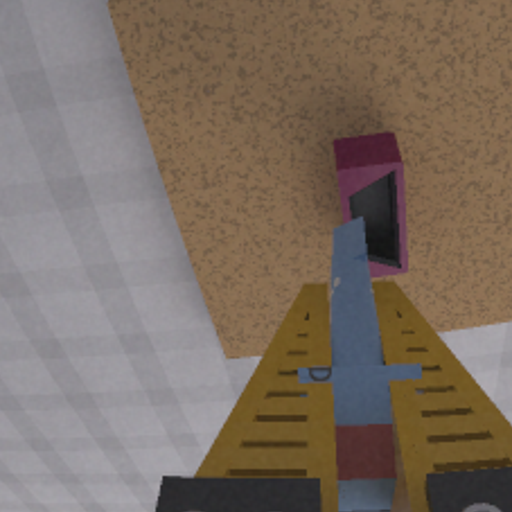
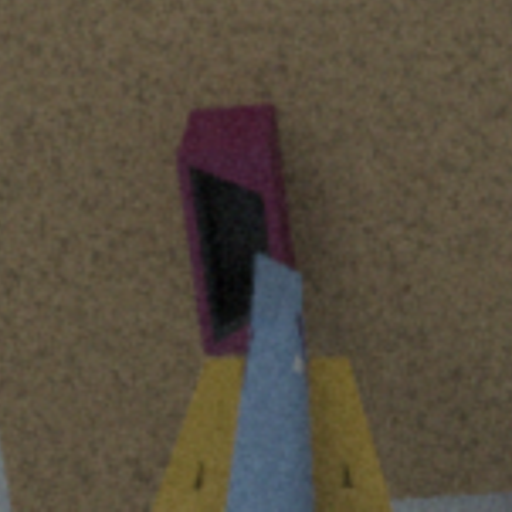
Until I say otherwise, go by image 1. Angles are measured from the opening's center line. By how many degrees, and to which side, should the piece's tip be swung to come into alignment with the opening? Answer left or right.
3 degrees, left

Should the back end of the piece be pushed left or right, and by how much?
Right, 3°

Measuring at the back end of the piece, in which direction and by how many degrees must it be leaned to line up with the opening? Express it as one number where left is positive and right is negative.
-3°

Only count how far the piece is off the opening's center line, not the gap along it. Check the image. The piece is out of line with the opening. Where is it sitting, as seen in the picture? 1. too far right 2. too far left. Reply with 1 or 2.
2

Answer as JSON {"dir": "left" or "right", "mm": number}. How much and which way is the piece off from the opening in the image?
{"dir": "left", "mm": 6.4}

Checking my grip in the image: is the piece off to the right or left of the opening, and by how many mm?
Left, 6.4 mm

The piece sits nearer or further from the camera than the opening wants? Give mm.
Nearer, 2.6 mm.

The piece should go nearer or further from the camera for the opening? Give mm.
Further, 2.6 mm.

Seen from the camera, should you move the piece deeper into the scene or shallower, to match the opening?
Deeper

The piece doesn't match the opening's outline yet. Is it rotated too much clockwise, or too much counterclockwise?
It's rotated too much clockwise.
